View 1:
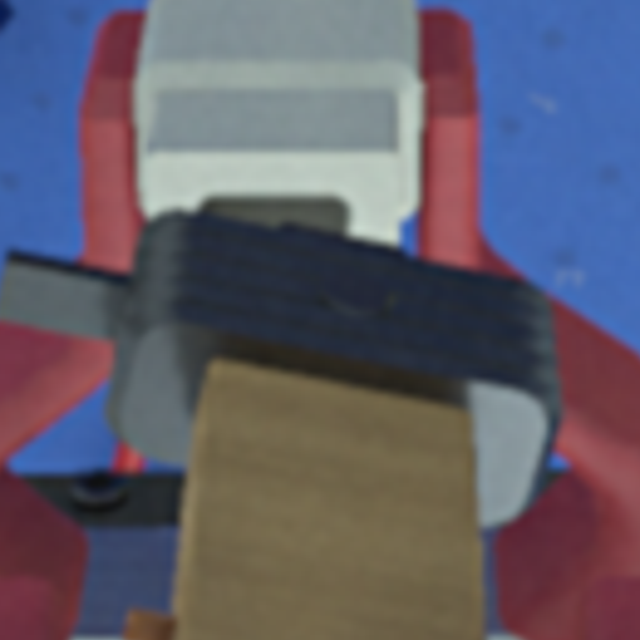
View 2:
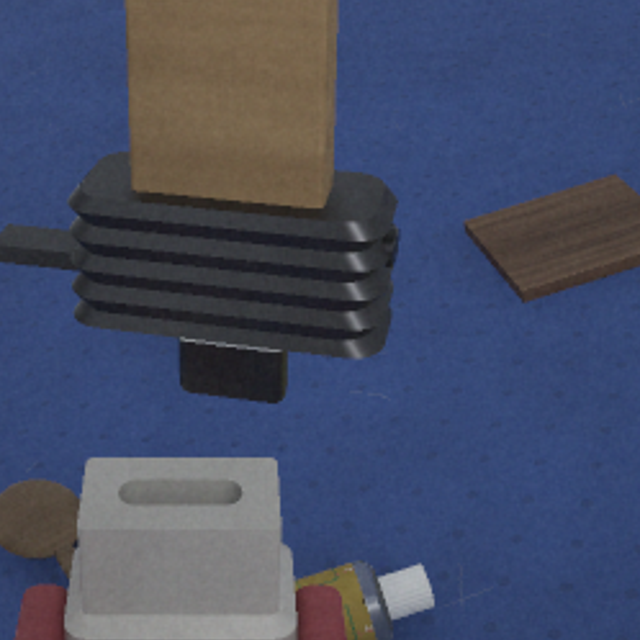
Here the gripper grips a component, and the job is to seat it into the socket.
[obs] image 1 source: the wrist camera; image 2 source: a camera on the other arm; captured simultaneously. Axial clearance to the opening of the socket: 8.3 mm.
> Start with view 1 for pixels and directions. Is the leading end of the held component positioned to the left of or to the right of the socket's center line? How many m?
0.0043 m right
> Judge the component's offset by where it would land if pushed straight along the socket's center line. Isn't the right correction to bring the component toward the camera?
No
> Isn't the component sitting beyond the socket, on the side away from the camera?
No
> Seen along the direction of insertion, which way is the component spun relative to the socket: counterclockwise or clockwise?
It's spun clockwise.
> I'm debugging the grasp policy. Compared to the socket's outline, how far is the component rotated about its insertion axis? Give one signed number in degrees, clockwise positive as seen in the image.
14°
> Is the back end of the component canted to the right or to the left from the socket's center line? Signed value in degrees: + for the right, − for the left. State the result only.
0
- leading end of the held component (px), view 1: (339, 247)
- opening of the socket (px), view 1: (273, 217)
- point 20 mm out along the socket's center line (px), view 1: (262, 391)
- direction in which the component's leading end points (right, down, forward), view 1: [0.00, -0.34, 0.94]
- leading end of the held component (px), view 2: (233, 391)
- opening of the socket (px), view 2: (180, 492)
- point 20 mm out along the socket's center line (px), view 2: (177, 285)
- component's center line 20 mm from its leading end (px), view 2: (232, 175)
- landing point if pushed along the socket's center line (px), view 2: (232, 472)
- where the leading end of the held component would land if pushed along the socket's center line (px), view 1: (340, 180)
